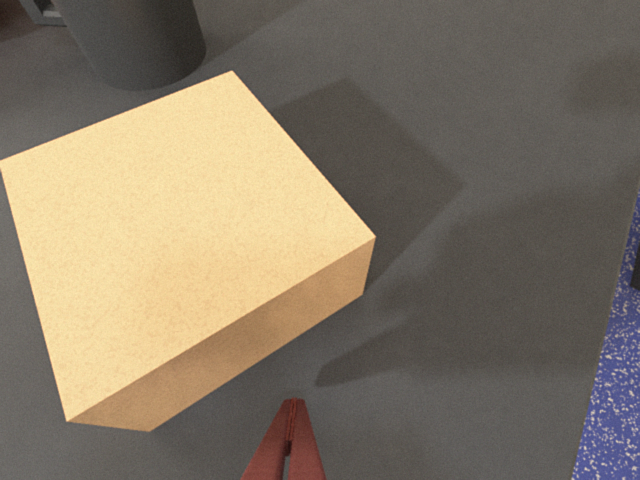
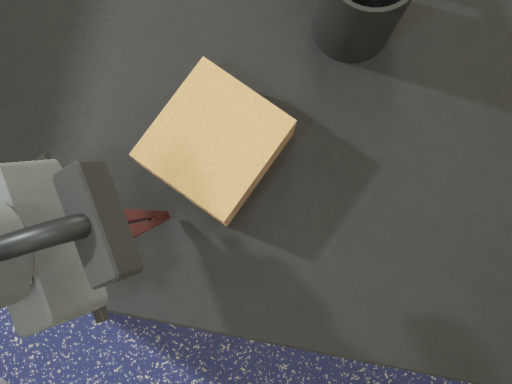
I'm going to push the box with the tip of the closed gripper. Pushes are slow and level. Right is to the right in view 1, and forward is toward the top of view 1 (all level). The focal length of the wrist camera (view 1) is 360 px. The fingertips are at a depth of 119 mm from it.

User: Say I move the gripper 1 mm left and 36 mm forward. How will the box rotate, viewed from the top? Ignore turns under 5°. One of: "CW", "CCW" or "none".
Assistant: CCW

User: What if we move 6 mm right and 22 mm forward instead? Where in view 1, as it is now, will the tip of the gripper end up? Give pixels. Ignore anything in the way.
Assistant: (313, 339)

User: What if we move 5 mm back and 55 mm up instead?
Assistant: (273, 397)

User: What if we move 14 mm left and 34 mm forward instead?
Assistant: (261, 305)

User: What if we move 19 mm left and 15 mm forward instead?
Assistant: (242, 357)

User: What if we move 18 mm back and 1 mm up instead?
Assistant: (292, 470)
